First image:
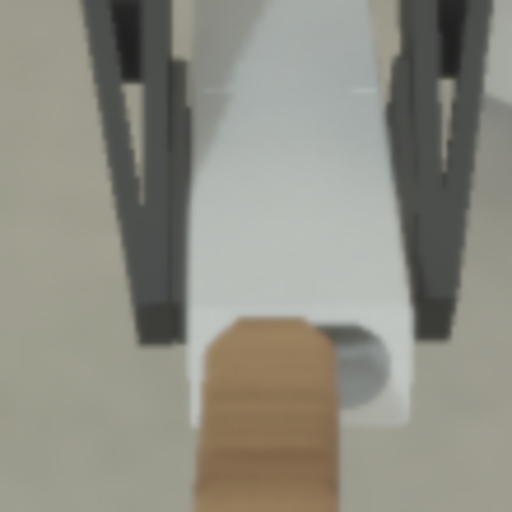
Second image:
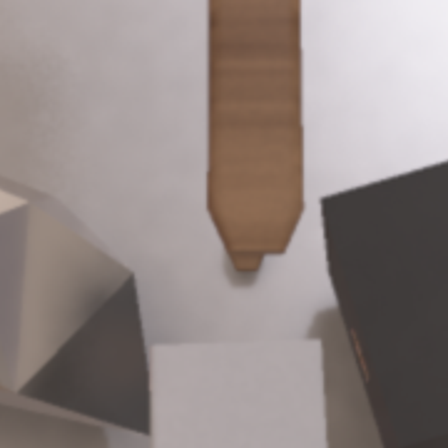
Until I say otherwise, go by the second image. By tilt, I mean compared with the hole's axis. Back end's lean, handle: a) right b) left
a

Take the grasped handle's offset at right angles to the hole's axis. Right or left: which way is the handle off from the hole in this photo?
It's off to the right.

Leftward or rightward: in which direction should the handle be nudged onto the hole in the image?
Leftward

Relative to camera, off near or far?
Near

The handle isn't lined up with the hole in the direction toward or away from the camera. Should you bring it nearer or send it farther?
Farther
